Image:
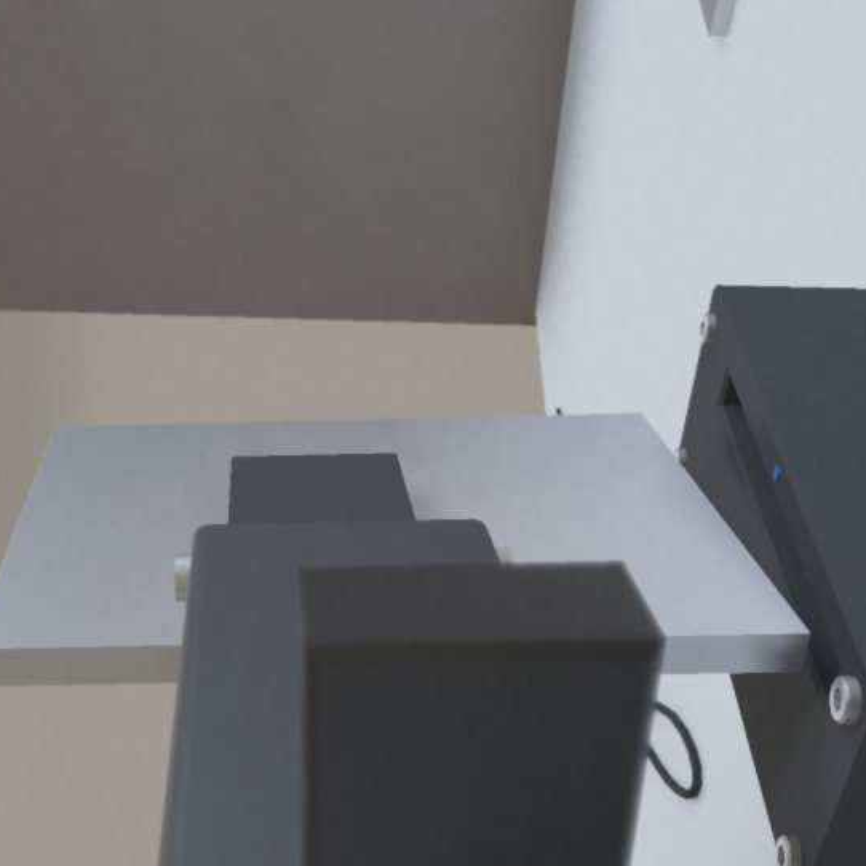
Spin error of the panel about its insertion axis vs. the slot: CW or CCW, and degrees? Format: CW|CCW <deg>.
CCW 9
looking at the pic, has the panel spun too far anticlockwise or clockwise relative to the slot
anticlockwise
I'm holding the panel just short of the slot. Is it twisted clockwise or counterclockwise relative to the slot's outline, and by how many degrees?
Counterclockwise, 9 degrees.
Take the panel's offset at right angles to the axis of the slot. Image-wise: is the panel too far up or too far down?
Too far down
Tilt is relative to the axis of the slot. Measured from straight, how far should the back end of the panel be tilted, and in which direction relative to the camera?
6°, away from the camera
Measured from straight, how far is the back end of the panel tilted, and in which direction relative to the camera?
6°, toward the camera
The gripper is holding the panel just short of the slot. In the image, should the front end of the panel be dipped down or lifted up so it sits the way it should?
down
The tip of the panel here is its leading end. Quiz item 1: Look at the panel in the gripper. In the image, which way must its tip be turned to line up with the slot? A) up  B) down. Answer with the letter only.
B
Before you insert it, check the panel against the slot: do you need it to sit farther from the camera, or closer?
Closer
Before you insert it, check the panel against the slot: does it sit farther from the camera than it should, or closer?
Farther
